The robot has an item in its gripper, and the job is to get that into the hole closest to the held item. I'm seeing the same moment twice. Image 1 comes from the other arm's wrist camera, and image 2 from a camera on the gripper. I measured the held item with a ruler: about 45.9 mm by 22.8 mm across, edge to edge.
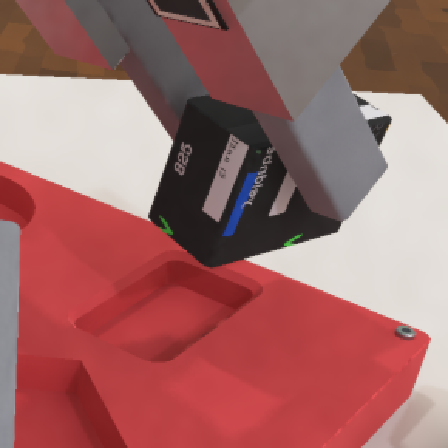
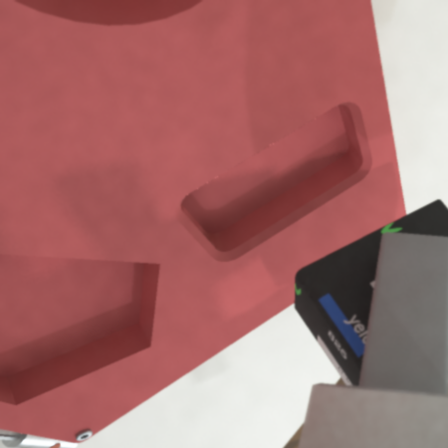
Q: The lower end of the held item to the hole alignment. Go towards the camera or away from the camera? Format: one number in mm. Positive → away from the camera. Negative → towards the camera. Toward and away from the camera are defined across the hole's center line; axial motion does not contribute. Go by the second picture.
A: -13
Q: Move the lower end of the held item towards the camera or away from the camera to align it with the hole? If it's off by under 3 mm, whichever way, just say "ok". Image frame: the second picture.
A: Towards
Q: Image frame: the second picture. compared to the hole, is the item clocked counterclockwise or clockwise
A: clockwise
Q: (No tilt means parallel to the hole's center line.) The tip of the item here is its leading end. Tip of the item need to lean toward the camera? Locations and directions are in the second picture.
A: No
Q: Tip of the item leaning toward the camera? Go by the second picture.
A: Yes
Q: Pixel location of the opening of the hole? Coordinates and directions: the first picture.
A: (167, 301)
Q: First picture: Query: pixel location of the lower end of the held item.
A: (244, 224)
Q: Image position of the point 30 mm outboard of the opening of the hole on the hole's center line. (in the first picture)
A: (187, 197)
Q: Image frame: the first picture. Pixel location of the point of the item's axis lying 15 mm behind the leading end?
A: (266, 171)
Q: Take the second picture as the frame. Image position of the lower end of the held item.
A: (367, 253)
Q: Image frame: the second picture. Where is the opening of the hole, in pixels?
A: (284, 187)
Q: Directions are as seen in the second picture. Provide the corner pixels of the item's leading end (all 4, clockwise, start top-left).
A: (294, 270), (442, 195), (422, 240), (293, 310)
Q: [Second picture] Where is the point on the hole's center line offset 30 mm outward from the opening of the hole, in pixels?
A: (343, 265)
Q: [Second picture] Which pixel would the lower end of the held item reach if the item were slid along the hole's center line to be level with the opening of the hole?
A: (322, 196)
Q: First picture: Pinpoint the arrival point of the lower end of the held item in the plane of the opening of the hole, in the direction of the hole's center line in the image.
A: (225, 307)
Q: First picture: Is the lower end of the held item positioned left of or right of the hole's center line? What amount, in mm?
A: Right, 14 mm
